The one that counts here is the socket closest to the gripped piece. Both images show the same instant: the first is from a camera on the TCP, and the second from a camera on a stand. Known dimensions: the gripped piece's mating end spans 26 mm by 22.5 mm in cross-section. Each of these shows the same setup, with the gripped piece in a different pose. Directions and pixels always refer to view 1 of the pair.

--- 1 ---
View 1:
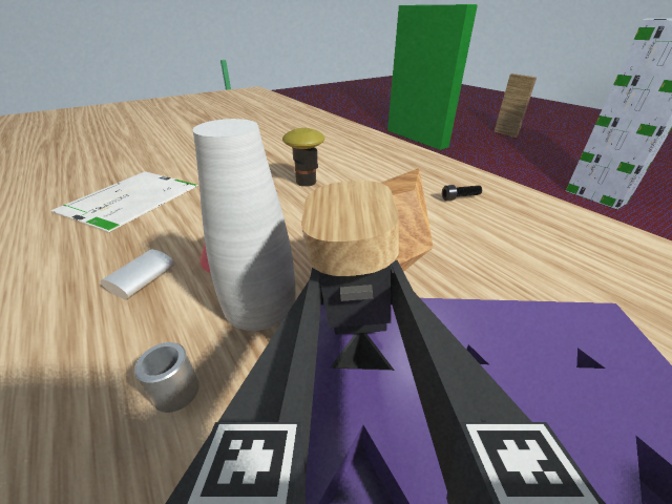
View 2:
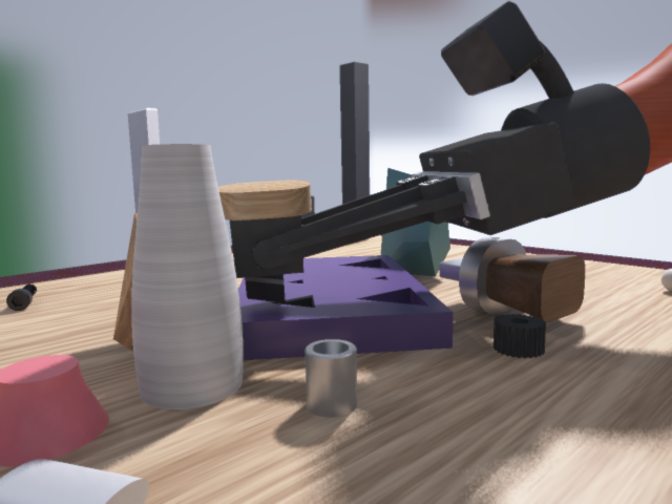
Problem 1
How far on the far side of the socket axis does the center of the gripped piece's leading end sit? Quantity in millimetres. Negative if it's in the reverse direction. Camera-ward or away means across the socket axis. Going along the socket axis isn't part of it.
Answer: 16.2
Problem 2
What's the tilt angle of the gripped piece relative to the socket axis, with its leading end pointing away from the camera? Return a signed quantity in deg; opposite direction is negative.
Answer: -1
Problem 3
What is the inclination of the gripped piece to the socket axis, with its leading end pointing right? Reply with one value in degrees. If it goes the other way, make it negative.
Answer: 6
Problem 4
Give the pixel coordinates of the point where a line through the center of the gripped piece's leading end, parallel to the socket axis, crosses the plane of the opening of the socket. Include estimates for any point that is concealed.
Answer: [359, 327]

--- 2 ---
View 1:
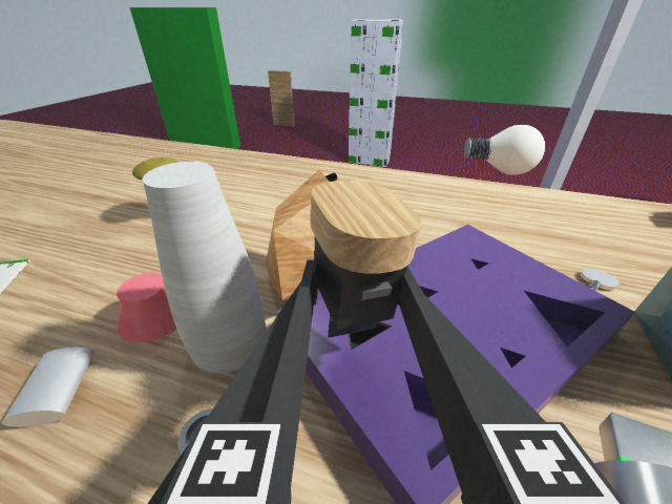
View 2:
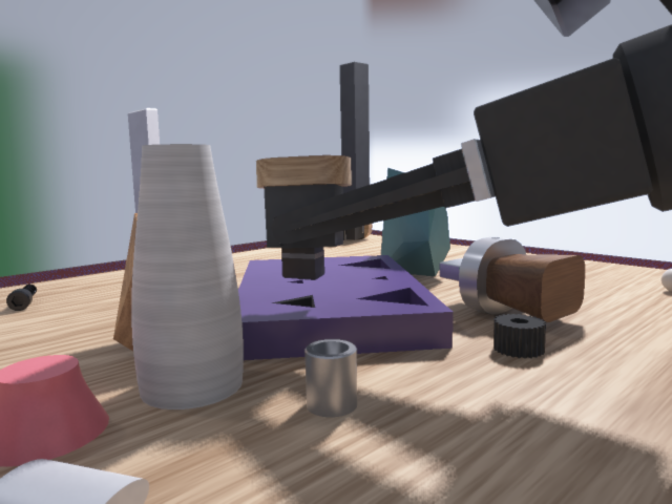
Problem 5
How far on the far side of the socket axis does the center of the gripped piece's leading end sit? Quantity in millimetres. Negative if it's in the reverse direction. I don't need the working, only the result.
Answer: -13.2
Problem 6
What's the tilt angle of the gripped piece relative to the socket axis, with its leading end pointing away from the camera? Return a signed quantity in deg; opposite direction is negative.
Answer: -4
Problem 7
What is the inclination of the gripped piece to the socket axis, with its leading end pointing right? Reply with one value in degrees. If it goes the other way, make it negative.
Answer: -4
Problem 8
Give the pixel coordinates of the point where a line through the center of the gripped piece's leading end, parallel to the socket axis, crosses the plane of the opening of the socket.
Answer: [346, 345]
